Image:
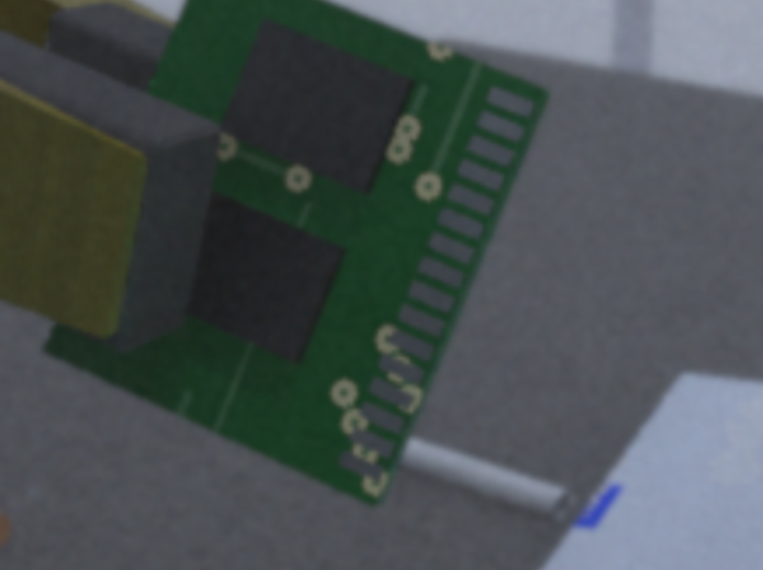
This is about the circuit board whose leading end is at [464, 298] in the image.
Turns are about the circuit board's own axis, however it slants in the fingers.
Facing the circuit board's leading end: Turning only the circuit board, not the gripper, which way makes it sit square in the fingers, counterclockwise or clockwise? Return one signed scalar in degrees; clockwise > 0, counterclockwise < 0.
-19
